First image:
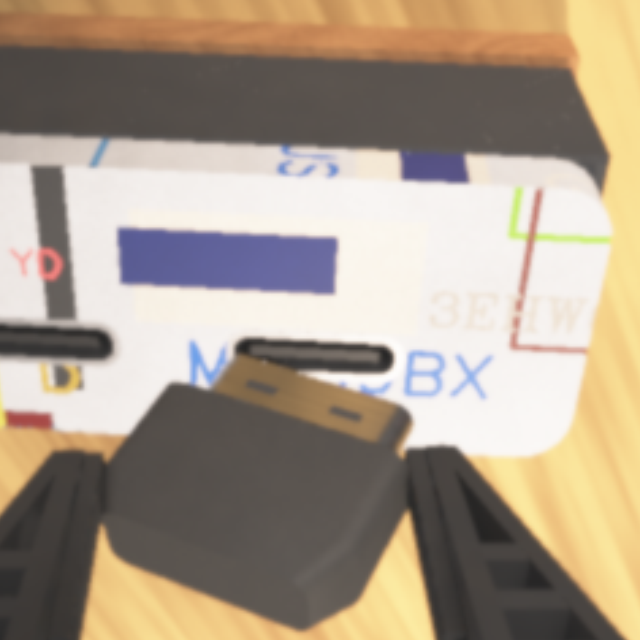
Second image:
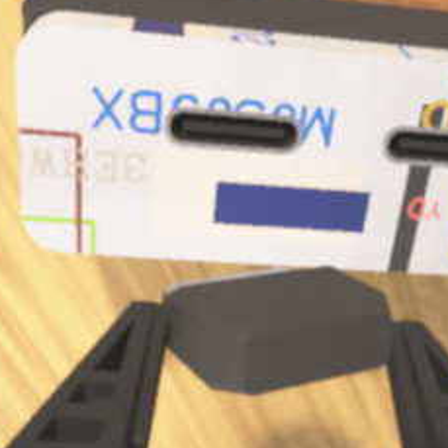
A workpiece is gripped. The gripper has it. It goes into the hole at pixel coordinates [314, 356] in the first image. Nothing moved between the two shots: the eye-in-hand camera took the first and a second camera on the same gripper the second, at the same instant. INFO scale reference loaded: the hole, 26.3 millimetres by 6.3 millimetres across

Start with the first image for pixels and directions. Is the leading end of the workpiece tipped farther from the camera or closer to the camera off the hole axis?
closer
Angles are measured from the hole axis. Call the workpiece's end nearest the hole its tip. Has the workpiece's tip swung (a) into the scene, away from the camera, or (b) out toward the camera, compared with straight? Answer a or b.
b
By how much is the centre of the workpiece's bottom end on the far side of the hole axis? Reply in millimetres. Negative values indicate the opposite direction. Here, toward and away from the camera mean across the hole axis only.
-16.9
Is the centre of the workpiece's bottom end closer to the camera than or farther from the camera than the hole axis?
closer
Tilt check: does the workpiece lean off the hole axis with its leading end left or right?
right
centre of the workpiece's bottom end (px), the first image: [319, 393]
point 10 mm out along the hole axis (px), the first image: [311, 390]
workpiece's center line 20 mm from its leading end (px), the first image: [246, 505]
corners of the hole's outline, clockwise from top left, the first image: [233, 335], [397, 343], [394, 376], [233, 368]
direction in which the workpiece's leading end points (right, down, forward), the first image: [0.45, -0.67, 0.59]
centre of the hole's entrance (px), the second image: [234, 131]
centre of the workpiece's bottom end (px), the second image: [229, 290]
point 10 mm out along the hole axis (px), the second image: [237, 148]
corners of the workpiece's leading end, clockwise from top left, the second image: [161, 284], [292, 265], [291, 296], [162, 317]
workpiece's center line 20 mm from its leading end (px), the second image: [286, 328]
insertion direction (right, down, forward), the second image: [-0.10, -0.52, 0.85]
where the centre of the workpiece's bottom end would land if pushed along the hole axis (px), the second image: [221, 206]
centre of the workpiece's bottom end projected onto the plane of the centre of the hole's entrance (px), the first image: [326, 262]
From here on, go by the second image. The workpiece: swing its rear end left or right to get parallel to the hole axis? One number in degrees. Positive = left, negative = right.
25
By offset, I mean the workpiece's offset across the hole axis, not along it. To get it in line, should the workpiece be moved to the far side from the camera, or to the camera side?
To the camera side, 16.4 mm.
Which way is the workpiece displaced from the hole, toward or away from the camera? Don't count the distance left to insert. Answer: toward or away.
away
